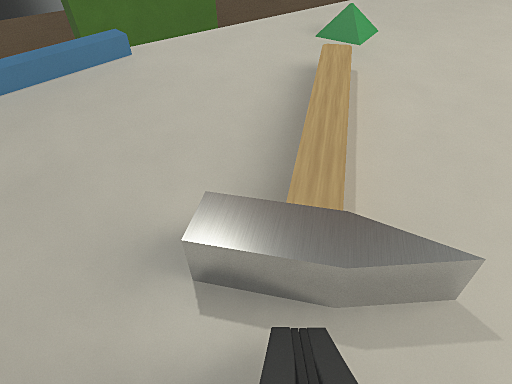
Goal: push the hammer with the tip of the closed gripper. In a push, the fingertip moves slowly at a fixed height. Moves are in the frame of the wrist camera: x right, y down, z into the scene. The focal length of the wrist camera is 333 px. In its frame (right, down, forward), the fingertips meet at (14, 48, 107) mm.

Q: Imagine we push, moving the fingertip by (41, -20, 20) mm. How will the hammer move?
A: It slides, and turns counterclockwise by about 10° (seen from above).
